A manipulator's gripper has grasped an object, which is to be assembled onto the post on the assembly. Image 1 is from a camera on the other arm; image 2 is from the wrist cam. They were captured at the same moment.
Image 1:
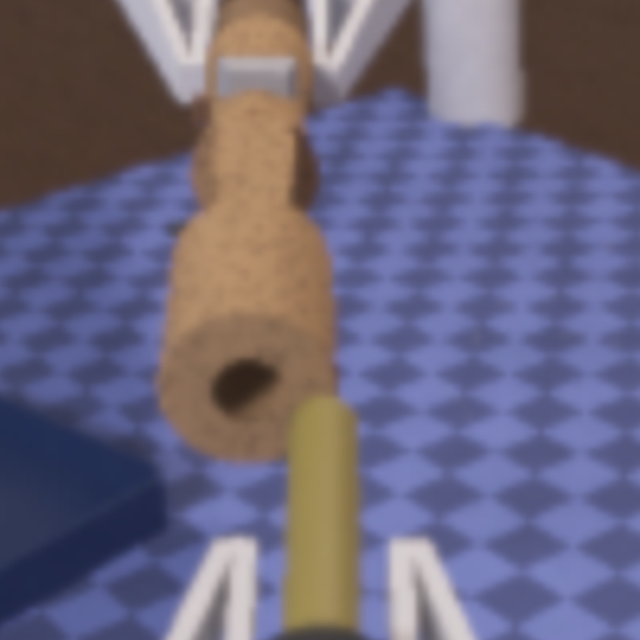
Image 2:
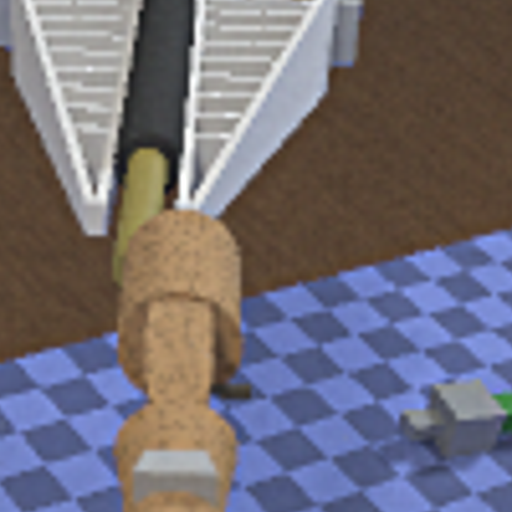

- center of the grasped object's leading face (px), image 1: (248, 391)
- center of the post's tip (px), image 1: (324, 425)
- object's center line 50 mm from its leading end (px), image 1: (256, 168)
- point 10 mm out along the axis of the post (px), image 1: (325, 371)
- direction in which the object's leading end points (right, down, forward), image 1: [0.02, 0.61, -0.79]
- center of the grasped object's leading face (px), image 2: (181, 263)
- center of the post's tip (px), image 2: (133, 270)
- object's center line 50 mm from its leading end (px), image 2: (175, 462)
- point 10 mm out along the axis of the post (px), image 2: (129, 304)
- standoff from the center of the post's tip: 0.18 cm
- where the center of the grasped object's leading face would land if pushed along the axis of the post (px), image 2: (182, 257)
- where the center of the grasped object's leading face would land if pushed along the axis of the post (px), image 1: (247, 401)
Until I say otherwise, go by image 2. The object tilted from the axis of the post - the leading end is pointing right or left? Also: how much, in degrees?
left, 1.4°
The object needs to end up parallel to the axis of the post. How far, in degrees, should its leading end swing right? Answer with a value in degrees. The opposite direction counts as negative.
1.4
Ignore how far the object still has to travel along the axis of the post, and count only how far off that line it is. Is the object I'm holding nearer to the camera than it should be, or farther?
It's nearer than it should be.
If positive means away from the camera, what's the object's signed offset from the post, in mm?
-3.1 mm
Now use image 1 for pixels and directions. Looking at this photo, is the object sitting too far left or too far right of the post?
It's sitting too far left.
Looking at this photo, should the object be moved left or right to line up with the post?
It should be moved right.
